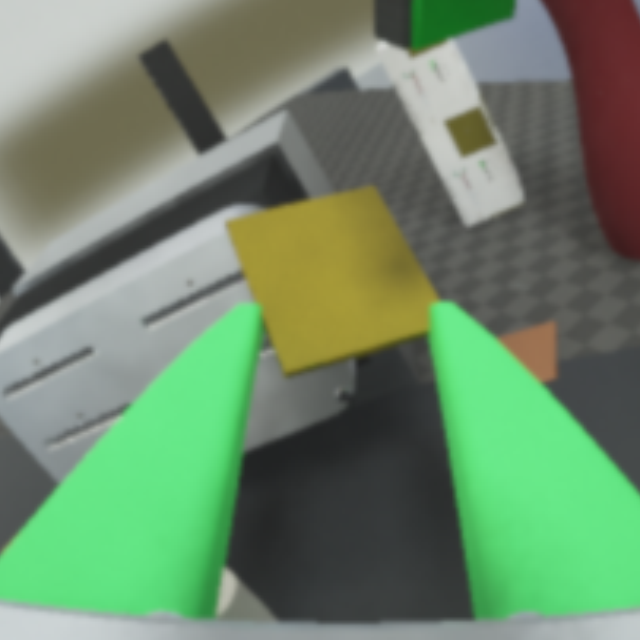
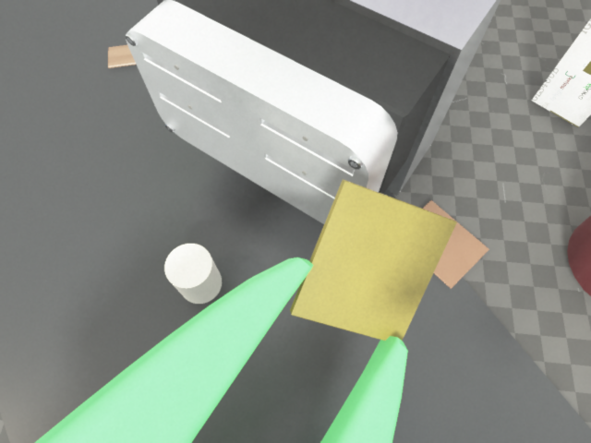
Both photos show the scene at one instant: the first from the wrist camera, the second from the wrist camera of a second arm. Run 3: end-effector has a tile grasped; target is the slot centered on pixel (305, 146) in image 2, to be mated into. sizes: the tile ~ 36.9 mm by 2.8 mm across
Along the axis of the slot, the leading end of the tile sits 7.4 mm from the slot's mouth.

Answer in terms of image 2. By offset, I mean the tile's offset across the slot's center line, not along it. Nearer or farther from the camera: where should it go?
farther
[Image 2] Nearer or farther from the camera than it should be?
nearer
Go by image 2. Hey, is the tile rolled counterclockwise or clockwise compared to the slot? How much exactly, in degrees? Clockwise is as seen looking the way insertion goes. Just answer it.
28° clockwise
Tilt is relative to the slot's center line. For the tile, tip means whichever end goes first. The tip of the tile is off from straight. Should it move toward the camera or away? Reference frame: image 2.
away
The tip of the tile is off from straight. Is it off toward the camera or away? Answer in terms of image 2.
toward
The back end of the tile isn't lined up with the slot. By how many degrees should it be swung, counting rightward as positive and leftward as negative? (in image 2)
-14°
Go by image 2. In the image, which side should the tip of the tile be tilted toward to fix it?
Right
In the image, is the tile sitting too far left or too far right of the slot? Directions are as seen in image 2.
Right
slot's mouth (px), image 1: (199,296)
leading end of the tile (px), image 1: (300,205)
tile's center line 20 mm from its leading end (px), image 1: (331,269)
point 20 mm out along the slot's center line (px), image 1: (185,335)
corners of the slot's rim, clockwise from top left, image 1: (140,319), (257,262), (263,271), (147,328)
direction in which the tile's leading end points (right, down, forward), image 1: [-0.36, -0.76, 0.54]
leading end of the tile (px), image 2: (401,201)
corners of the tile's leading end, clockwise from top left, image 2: (342,179), (452,219), (457,222), (345,180)
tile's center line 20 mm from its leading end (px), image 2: (374,263)
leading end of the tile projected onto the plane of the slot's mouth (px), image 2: (413,182)
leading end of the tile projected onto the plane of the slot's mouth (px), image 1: (302,194)
